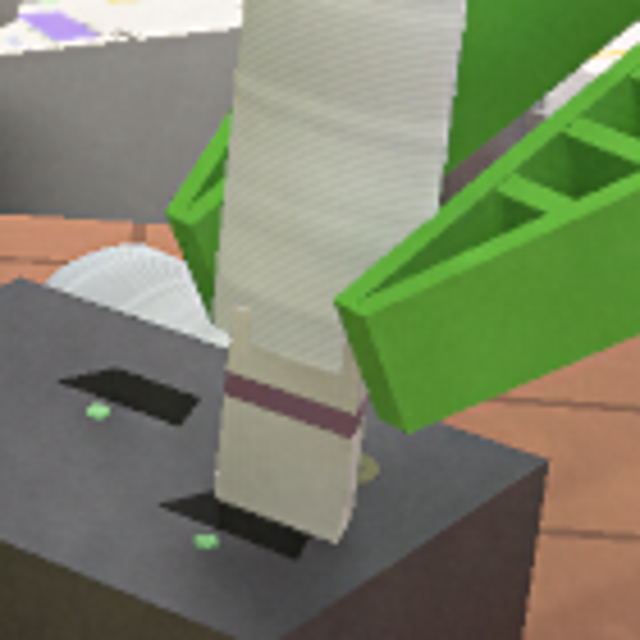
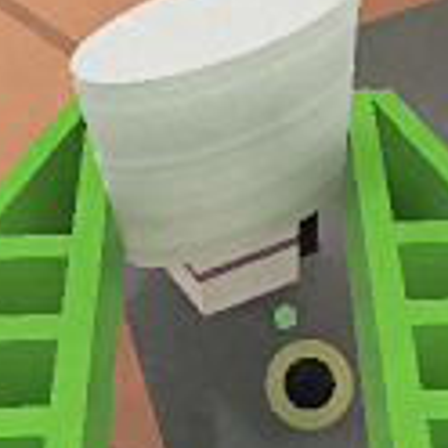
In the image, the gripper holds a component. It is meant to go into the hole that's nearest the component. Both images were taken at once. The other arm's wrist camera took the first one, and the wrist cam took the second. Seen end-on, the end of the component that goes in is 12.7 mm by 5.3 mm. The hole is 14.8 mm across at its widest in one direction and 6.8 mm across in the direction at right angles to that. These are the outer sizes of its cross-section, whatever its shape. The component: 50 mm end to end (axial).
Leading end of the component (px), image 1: (291, 510)
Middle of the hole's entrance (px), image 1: (247, 519)
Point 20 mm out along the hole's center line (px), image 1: (267, 306)
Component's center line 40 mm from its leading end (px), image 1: (344, 69)
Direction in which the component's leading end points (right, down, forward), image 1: [-0.05, 0.89, 0.45]
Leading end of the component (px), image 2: (241, 273)
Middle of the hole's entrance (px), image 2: (256, 236)
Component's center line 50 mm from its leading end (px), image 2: (218, 18)
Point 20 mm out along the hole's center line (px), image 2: (253, 150)
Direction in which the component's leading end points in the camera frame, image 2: [0.00, 0.56, 0.83]
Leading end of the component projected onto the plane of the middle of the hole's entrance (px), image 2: (241, 275)
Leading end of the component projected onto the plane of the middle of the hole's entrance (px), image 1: (290, 516)
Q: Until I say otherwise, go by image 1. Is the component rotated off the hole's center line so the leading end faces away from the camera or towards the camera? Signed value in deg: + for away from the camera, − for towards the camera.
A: 0
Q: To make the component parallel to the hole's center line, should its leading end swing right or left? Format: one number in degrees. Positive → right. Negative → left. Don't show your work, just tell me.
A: 1
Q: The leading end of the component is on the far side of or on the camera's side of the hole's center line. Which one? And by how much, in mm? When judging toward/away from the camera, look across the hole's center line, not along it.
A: Far side, 1.3 mm
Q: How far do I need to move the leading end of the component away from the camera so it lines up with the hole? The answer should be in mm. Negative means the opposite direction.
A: -1.3
